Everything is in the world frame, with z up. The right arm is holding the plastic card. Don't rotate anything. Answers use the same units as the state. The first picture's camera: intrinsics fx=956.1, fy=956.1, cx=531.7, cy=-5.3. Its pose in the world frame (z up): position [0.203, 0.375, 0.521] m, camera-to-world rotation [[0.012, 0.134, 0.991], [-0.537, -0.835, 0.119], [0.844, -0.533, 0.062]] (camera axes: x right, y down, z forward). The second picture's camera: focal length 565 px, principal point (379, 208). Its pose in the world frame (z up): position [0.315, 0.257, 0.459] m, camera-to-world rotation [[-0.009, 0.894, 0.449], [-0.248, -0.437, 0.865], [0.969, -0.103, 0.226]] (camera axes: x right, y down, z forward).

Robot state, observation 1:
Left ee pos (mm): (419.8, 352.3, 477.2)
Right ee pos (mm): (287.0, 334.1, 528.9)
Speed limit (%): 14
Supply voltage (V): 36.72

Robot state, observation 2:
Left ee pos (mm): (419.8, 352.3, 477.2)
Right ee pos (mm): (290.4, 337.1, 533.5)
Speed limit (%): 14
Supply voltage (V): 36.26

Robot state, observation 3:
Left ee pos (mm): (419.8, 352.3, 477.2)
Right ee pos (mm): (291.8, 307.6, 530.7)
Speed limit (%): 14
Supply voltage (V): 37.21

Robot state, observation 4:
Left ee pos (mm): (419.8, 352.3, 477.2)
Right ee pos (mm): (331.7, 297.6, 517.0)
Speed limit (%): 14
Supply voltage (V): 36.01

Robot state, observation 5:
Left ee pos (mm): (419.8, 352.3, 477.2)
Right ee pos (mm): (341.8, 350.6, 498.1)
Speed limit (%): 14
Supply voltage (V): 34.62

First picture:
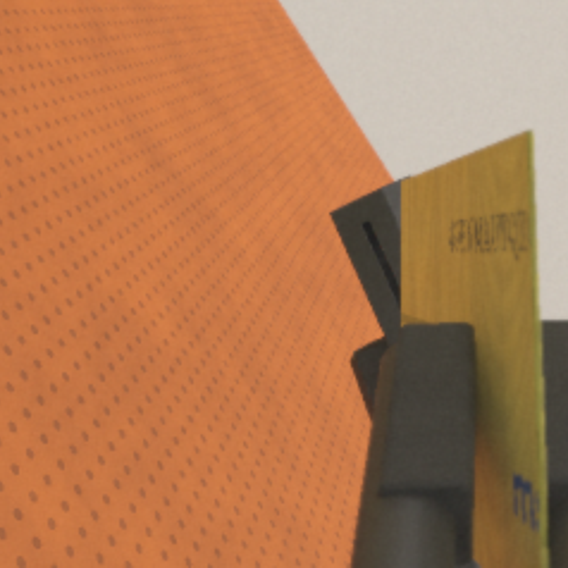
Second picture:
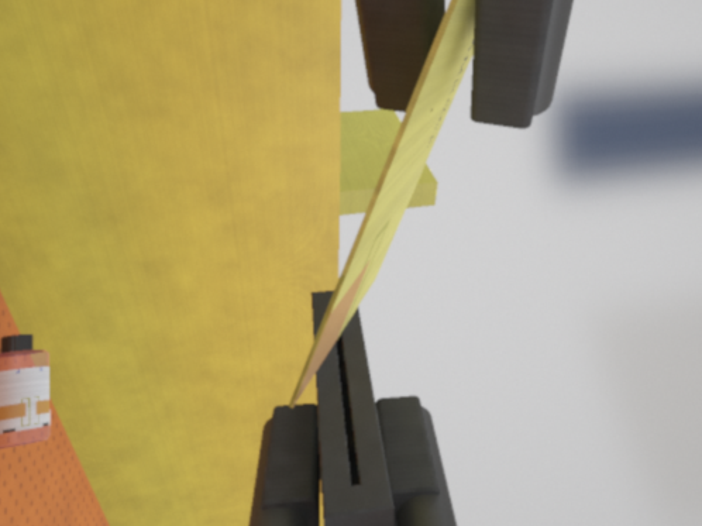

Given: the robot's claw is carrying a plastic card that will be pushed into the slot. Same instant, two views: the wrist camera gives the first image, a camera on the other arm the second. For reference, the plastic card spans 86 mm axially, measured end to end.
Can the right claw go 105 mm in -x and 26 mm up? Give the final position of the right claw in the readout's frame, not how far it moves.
(236.8, 350.6, 524.1)

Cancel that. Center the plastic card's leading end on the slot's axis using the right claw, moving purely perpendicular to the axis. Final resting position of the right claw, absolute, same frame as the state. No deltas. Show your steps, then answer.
Now at (341.8, 350.6, 498.1)
Move by (0.0, -7.1, -0.9)
x: 341.8 + 0.0 = 341.8
y: 350.6 - 7.1 = 343.5
z: 498.1 - 0.9 = 497.2
Answer: (341.8, 343.5, 497.2)
